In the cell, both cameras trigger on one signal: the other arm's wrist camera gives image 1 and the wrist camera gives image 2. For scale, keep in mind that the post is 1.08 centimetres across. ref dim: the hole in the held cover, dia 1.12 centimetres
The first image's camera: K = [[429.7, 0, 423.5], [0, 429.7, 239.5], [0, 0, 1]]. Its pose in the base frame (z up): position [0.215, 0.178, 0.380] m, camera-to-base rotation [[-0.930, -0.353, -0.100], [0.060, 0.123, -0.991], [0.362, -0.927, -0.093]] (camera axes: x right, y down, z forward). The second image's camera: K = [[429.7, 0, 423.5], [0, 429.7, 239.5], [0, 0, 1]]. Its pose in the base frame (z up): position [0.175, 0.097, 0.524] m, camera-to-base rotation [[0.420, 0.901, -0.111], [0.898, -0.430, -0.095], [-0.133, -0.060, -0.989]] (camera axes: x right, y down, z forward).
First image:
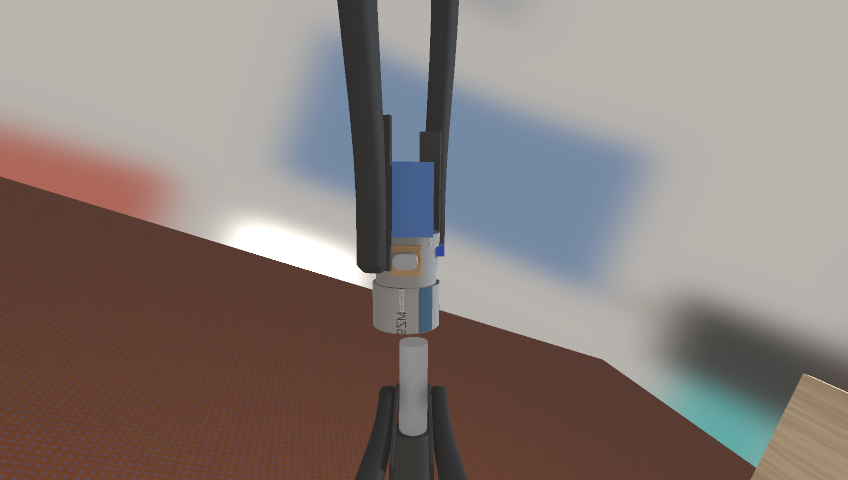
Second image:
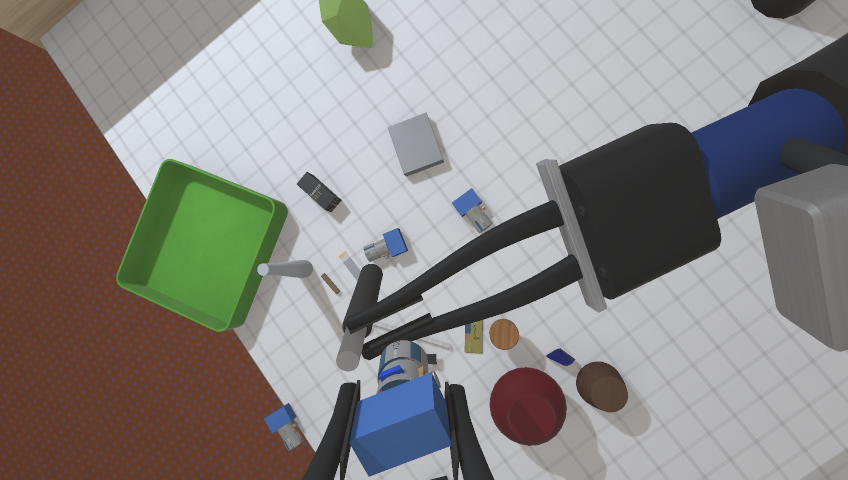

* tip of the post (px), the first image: [413, 341]
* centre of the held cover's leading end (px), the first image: [406, 323]
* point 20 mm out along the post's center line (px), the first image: [414, 289]
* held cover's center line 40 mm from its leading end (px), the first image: [406, 192]
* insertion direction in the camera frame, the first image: [-0.01, 0.99, 0.12]
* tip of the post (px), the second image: [347, 361]
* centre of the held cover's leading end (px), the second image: [403, 361]
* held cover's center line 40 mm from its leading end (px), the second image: [401, 425]
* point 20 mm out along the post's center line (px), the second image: [340, 386]
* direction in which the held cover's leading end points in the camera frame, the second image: [-0.02, -0.26, 0.96]
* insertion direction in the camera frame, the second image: [-0.02, -0.26, 0.96]
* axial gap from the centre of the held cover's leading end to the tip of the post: 16.2 mm
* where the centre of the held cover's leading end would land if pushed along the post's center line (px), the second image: [404, 342]
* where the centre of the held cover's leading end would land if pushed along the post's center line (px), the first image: [405, 373]
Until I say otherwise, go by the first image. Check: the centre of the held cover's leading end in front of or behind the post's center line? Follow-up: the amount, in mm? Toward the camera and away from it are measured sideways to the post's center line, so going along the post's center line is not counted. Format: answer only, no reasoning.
in front, 28.0 mm
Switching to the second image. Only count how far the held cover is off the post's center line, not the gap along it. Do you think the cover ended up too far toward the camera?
Yes
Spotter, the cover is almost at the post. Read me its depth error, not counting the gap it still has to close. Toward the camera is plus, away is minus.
+13.6 mm
